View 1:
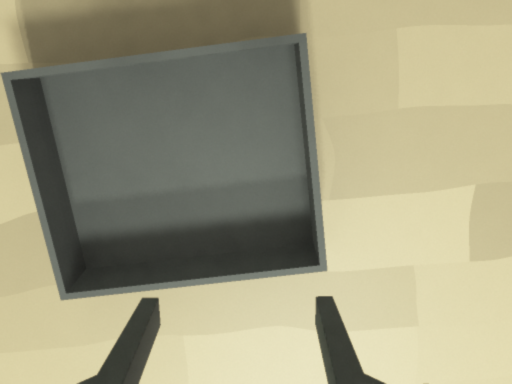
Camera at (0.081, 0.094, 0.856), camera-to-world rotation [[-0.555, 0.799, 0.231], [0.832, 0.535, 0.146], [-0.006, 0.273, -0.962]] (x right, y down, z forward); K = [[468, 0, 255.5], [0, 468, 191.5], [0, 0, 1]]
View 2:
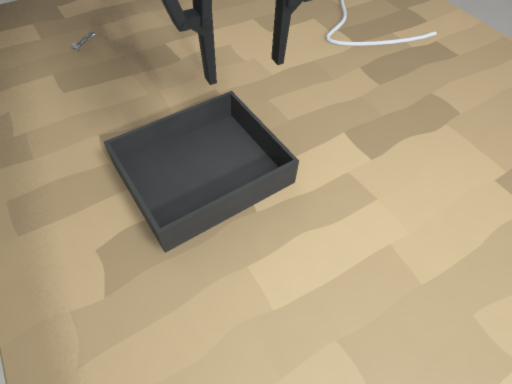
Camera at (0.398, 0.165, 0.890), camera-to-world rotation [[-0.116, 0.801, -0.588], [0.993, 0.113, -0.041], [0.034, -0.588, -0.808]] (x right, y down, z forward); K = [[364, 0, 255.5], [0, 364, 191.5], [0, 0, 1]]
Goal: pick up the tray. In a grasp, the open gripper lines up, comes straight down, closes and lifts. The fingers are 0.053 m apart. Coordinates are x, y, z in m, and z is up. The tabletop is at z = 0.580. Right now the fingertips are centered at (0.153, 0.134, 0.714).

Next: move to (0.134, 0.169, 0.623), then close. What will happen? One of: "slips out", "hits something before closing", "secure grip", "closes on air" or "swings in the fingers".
closes on air
